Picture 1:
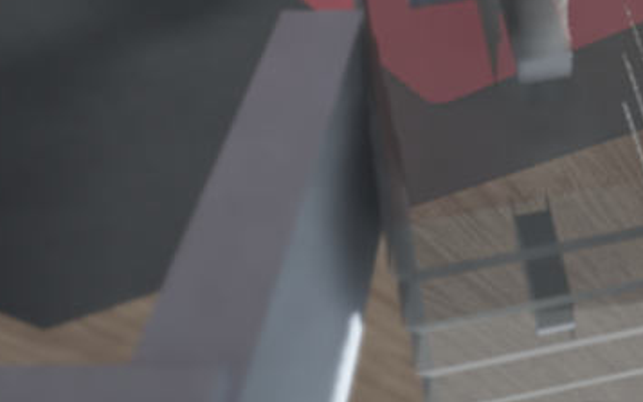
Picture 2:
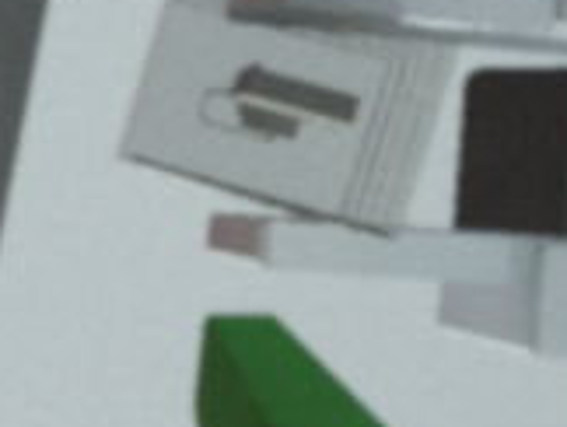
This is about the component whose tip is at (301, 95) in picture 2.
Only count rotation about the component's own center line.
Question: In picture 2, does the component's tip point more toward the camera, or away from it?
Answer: toward
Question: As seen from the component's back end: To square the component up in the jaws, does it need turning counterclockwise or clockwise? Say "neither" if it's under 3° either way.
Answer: clockwise
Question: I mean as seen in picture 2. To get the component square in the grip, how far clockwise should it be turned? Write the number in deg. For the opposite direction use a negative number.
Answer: -12
